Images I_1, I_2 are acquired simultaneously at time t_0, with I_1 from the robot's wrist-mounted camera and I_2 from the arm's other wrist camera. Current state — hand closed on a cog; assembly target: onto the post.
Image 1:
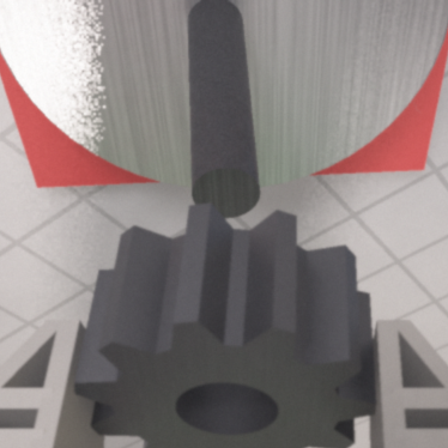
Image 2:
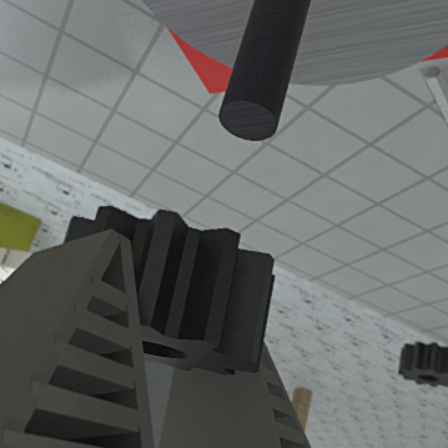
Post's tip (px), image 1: (226, 194)
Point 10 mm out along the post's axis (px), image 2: (233, 169)
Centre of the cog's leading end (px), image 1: (235, 299)
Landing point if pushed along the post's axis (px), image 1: (226, 160)
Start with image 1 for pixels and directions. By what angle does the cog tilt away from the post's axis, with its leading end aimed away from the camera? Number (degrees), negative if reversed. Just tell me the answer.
-0.5
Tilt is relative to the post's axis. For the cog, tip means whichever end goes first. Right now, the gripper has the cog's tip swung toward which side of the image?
Right
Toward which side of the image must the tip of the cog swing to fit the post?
Left
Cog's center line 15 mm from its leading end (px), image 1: (227, 403)
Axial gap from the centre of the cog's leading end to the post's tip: 25.9 mm
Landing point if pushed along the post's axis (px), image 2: (213, 124)
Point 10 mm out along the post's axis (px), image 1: (229, 242)
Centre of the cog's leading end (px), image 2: (173, 252)
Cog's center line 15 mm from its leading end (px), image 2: (152, 343)
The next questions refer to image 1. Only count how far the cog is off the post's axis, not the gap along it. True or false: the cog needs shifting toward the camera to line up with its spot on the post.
False
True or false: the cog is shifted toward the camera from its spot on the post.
True
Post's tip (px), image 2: (247, 121)
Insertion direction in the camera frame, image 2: [0.25, -0.89, 0.37]
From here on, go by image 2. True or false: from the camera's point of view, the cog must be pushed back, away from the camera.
False
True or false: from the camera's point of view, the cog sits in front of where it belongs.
False
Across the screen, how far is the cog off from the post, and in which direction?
5.5 mm to the left
